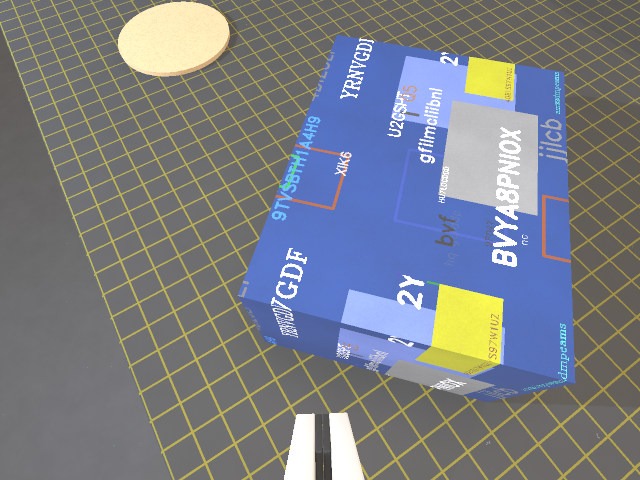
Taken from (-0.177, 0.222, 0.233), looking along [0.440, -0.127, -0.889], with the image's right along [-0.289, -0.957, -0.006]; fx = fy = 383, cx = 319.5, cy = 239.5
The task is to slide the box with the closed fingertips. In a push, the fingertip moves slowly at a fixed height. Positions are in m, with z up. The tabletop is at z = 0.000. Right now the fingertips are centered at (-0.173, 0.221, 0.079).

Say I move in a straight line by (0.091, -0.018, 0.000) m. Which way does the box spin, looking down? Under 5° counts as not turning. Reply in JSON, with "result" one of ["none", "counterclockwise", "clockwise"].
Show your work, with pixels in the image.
The push goes from (322, 426) to (302, 208).
In the image, it goes mostly up.
The center of mass is at (409, 211). Projected to the push's height, it's at (424, 173).
The push's line passes left of the center of mass.
Pushing up, left of the center of mass, turns it clockwise.
Answer: {"result": "clockwise"}
